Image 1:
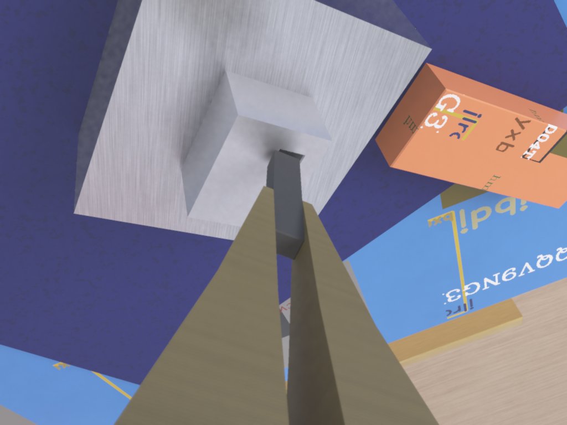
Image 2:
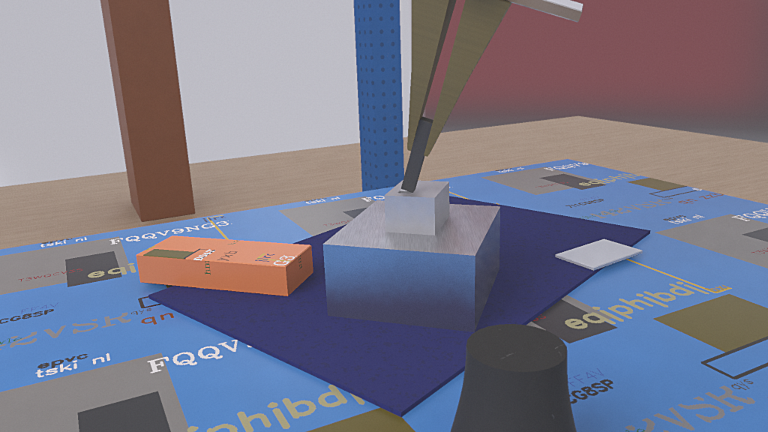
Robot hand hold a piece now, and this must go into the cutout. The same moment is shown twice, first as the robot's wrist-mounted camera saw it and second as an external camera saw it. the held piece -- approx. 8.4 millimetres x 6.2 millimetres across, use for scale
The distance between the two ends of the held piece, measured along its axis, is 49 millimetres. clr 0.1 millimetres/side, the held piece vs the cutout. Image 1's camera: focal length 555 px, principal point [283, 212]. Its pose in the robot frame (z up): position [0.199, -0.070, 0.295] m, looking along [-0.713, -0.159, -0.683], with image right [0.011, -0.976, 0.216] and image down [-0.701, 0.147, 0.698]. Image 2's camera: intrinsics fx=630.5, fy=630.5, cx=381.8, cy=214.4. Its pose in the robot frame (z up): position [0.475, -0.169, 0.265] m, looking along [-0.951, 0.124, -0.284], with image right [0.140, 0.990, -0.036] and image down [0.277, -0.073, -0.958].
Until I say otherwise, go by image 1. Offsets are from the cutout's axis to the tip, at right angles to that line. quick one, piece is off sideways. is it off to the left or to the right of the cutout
to the left
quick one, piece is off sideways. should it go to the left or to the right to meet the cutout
to the right
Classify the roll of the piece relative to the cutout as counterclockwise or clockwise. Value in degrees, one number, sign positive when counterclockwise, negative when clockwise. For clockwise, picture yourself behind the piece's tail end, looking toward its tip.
1.5
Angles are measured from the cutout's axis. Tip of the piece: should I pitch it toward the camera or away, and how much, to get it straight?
Toward, 20.0°
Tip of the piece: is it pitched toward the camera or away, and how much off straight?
Away, 20.0°
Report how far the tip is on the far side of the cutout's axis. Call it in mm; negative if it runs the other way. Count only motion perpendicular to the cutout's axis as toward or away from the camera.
-1
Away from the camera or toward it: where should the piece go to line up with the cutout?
Away from it
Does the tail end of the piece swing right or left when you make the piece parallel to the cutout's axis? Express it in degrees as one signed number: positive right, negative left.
7.2
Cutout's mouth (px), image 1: [287, 160]
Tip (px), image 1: [283, 162]
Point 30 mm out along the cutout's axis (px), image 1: [311, 227]
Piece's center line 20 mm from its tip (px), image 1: [283, 190]
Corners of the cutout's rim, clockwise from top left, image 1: [280, 149], [303, 156], [294, 170], [271, 165]
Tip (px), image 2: [408, 189]
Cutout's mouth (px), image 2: [405, 191]
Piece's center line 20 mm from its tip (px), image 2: [415, 162]
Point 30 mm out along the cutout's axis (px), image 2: [404, 145]
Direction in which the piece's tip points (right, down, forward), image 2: [-0.22, 0.83, 0.52]
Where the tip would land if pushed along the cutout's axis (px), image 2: [408, 191]
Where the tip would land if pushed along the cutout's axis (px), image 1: [282, 158]
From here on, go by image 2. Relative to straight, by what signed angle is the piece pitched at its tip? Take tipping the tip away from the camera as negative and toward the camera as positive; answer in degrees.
-15.3°
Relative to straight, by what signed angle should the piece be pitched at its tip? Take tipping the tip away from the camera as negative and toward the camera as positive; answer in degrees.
+15.3°
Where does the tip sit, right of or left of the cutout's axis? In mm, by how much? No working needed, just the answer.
2 mm right
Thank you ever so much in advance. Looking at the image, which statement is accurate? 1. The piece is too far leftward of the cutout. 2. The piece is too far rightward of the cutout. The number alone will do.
2
